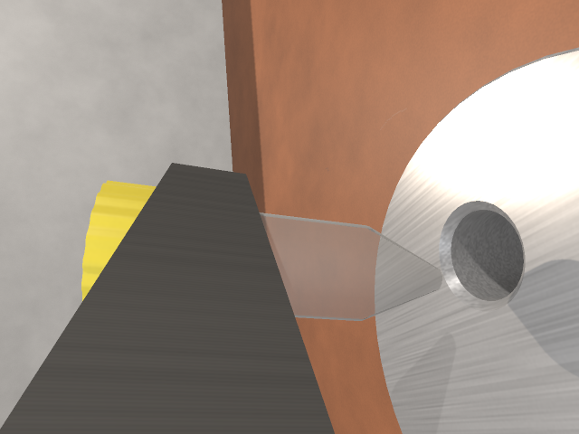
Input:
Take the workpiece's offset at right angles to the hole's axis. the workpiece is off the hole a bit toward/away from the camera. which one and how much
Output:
away, 1 mm
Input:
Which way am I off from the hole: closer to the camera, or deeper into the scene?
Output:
Deeper into the scene.
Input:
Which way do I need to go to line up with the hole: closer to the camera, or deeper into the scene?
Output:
Closer to the camera.
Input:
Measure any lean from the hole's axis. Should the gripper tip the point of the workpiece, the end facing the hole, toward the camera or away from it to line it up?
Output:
Away from it
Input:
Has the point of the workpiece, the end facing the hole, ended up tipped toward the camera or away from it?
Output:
Toward the camera
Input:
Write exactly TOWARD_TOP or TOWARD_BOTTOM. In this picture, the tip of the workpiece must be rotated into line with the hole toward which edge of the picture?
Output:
TOWARD_TOP
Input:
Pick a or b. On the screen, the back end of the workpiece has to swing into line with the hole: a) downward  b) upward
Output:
a
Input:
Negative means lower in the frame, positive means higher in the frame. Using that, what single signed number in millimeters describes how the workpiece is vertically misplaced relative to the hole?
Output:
-4 mm
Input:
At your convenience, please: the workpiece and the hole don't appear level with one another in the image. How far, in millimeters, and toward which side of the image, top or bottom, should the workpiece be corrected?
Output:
Toward the top, 4 mm
